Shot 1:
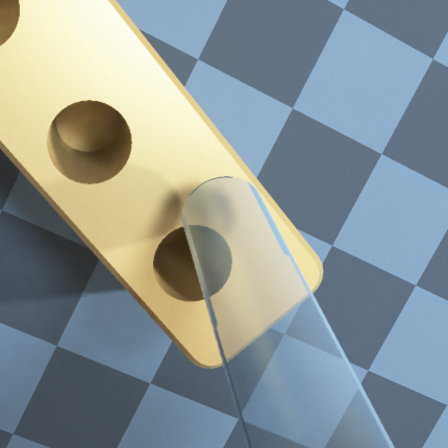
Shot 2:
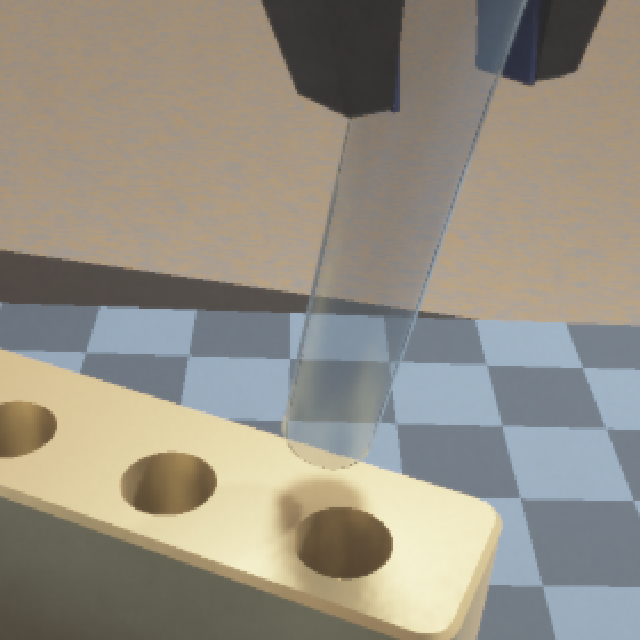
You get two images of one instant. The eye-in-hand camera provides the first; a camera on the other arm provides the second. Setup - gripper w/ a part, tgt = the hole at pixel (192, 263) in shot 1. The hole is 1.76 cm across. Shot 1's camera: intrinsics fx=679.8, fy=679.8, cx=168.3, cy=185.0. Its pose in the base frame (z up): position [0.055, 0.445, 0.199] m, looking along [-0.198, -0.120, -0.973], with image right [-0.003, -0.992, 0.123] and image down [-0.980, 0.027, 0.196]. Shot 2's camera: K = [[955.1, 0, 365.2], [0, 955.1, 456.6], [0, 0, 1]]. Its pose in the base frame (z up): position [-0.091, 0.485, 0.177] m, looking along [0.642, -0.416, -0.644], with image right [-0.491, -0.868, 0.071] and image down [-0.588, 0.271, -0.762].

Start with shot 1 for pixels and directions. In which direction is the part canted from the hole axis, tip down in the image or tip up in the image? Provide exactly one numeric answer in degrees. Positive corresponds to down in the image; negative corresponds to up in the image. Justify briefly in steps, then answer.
Tip at [221, 211]
50 mm back along its center line: [294, 390]
If it were straight, that would be at [300, 302]
The difference has a component of 93.9 px down in the image
At about 7.19 px/mm, that's 93.9 / 7.19 = 13.1 mm
Its tail end leans asin(13.1 / 50) = 15° that way, so its tip points up in the image
=> -15

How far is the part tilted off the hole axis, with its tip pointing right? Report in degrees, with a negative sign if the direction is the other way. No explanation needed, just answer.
0

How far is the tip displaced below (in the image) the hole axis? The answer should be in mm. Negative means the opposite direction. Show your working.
Tip at [221, 211], hole at [192, 263]
Gap along the axis ≈ 11.9 mm
Pushed straight in, it lands at [210, 198]
Its miss has a component of 65.0 px up in the image
Scale that way ≈ 4.45 px/mm
Offset = 65.0 / 4.45 = 14.6 mm
=> -14.6
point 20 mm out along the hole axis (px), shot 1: [209, 296]
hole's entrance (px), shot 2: [343, 541]
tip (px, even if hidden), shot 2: [327, 434]
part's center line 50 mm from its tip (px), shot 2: [389, 214]
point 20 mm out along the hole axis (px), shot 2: [350, 453]
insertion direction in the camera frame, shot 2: [-0.07, 0.76, 0.64]
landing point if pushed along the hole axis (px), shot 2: [324, 484]
